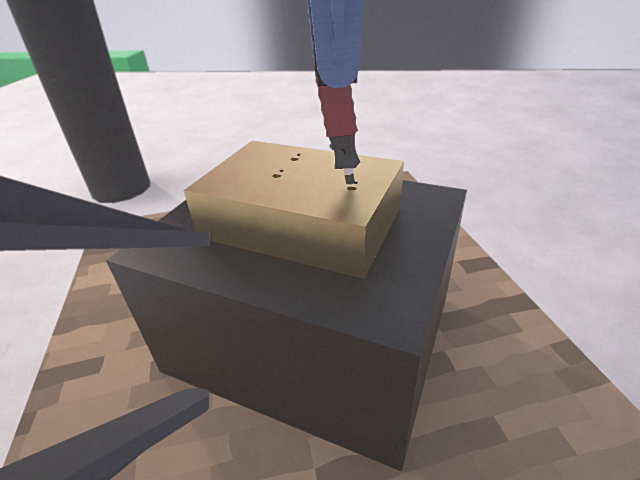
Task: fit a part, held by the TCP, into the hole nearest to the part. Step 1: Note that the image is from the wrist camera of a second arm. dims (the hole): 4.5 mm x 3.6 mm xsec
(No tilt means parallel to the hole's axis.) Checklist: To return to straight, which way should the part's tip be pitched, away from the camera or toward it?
The tip should be pitched 7° away from the camera.
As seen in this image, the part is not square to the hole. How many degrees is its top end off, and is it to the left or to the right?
9 degrees, to the left
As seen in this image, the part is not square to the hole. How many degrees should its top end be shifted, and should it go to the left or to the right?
9 degrees, to the right
